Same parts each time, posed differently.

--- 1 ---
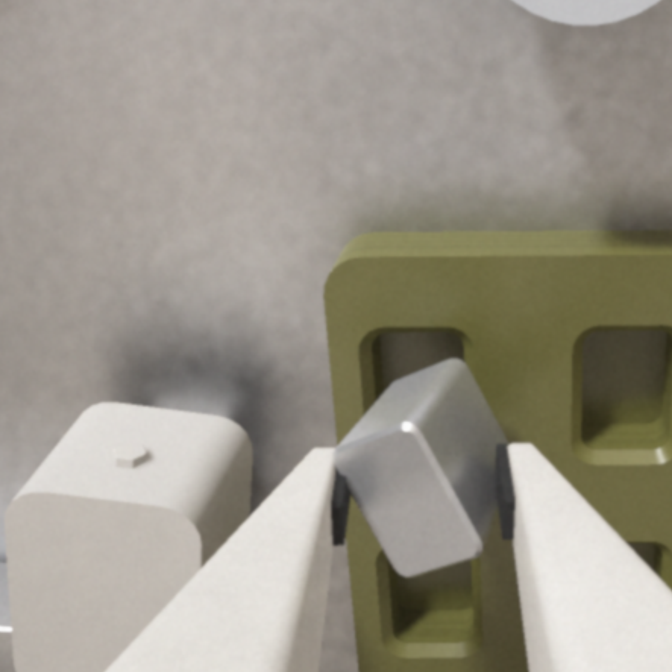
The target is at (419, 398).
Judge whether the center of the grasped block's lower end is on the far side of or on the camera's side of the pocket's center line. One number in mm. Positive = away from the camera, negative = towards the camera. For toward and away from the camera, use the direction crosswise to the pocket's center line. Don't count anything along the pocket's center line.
-1

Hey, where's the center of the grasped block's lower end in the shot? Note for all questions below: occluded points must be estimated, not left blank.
(455, 427)

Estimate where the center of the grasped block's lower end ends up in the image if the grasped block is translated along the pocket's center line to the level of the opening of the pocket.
(459, 398)

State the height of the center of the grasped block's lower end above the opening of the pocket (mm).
10

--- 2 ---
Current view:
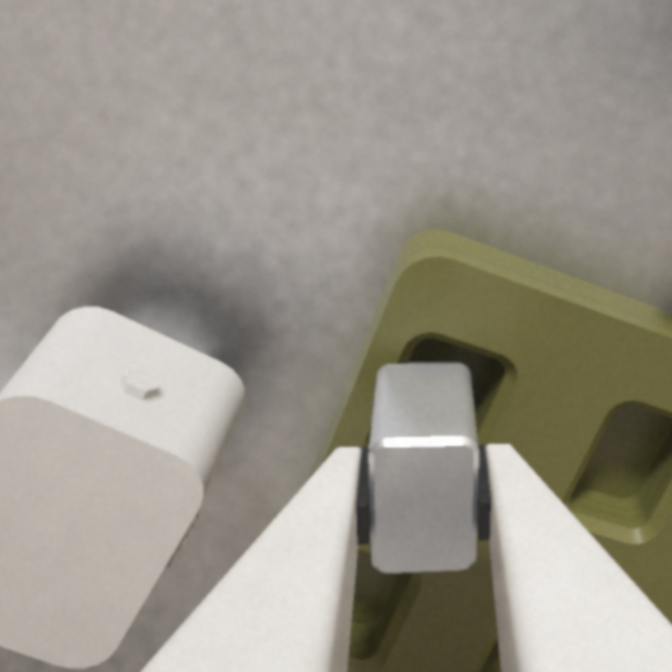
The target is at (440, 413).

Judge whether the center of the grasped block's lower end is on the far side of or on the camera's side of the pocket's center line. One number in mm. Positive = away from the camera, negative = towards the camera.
0

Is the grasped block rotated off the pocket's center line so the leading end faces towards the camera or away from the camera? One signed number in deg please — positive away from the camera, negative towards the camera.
0.0

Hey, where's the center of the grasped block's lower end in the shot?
(423, 422)

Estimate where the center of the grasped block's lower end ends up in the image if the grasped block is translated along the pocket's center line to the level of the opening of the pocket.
(423, 416)

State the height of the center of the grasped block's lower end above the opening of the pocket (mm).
2

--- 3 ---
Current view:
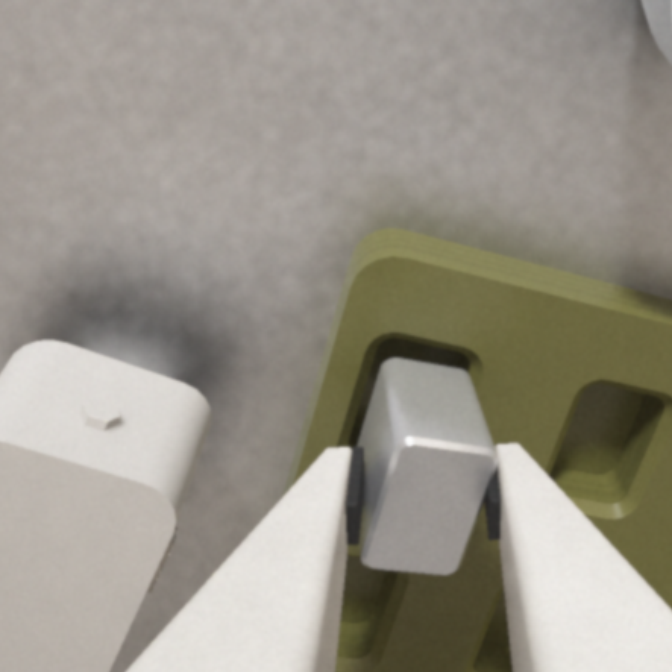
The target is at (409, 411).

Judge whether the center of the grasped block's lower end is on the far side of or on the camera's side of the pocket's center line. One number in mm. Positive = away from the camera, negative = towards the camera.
0

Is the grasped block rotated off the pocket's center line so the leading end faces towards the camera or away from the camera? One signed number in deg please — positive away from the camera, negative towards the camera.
-1.4

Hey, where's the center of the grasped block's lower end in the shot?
(410, 421)

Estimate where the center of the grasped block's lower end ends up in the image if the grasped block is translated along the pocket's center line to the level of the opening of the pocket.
(409, 411)

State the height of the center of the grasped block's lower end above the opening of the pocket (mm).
3

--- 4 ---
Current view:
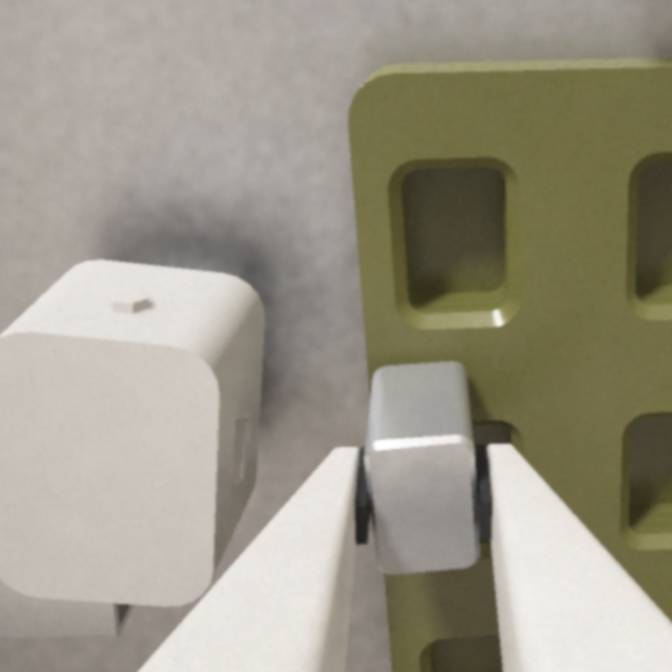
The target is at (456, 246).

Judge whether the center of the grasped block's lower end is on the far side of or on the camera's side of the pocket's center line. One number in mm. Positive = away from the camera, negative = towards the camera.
32

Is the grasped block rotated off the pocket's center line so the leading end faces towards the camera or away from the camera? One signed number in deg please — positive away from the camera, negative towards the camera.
-2.4

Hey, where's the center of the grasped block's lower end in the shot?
(423, 422)

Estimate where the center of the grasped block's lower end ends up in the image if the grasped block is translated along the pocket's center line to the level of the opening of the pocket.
(424, 420)

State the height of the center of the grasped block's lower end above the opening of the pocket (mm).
1

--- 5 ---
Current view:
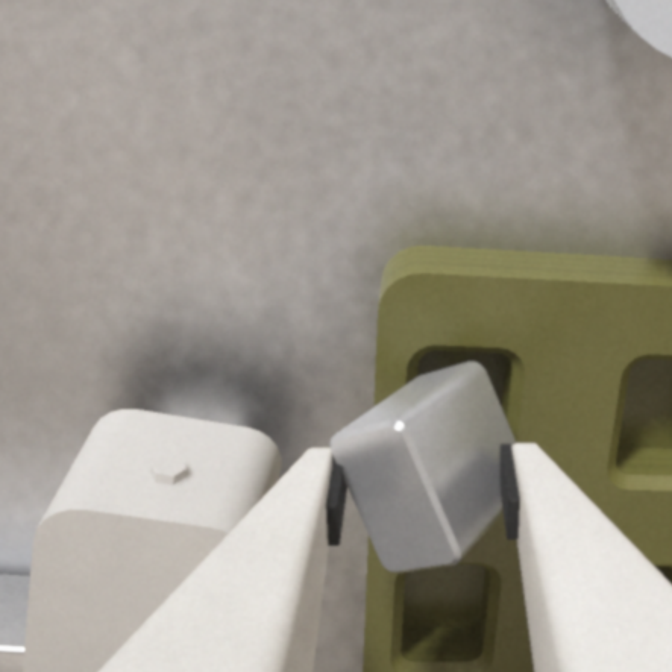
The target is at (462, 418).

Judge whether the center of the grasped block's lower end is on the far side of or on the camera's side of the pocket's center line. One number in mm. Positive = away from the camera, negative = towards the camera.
-2

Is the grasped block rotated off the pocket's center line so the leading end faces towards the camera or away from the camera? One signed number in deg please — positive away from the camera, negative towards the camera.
5.6

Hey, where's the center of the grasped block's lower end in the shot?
(472, 429)

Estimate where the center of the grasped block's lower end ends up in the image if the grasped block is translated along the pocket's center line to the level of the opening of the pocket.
(470, 408)

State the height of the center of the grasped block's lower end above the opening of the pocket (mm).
7

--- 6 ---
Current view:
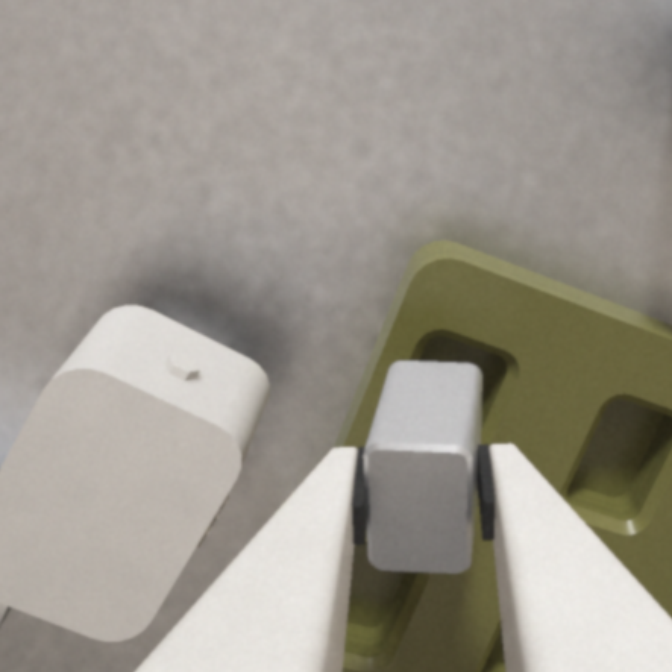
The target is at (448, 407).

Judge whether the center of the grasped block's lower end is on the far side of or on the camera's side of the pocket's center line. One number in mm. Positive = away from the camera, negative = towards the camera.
-5

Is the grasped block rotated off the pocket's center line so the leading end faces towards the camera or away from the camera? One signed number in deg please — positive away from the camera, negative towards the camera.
-7.4

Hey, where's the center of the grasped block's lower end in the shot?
(436, 419)

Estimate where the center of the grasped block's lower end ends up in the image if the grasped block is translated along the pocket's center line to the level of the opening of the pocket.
(431, 385)

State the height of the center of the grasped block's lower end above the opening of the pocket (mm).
15

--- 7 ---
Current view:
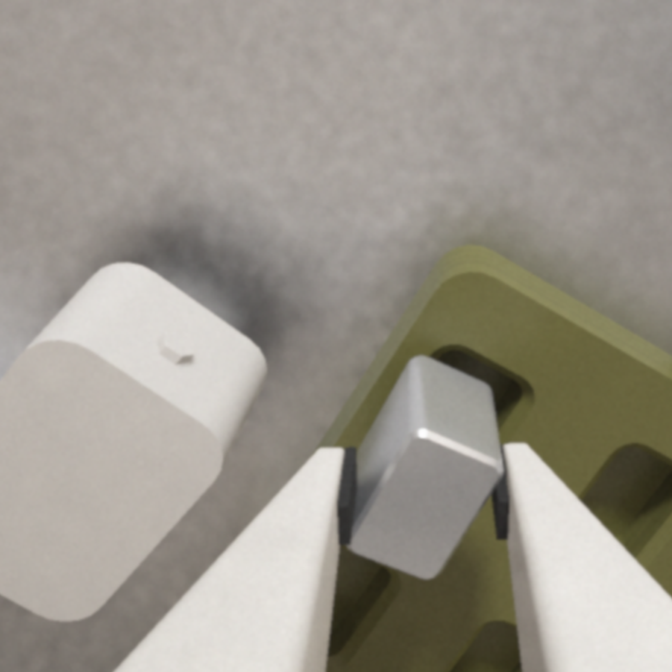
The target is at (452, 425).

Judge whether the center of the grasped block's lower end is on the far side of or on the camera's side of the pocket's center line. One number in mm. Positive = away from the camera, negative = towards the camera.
-2

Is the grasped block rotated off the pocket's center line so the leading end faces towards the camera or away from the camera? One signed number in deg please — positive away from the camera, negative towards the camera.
-0.6

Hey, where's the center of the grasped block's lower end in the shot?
(423, 422)

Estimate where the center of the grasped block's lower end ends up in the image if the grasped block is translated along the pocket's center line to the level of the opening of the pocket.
(424, 414)

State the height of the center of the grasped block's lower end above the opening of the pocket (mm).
3

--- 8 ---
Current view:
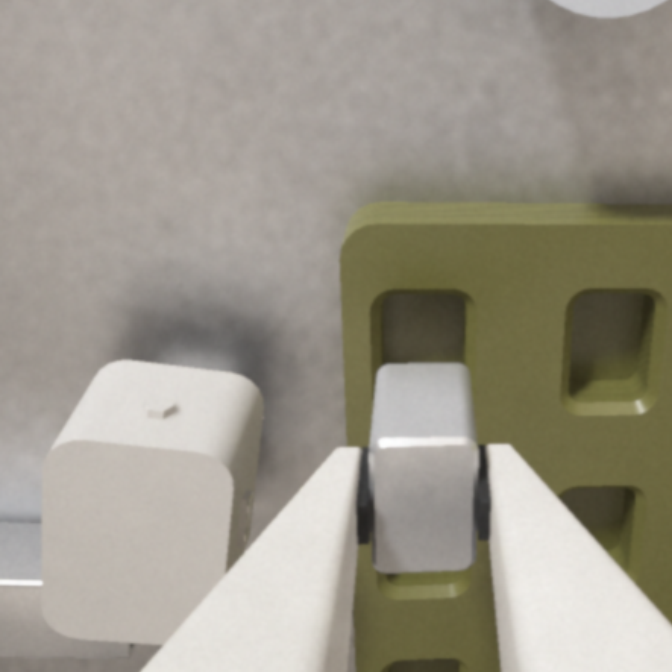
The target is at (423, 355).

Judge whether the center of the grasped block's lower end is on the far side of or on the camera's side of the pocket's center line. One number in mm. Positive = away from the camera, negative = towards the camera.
0

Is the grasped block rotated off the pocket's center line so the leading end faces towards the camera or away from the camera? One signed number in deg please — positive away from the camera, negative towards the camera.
0.0

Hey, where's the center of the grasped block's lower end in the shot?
(423, 422)

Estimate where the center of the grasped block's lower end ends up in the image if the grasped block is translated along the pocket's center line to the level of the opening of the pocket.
(423, 355)

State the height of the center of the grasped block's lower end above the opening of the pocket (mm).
25
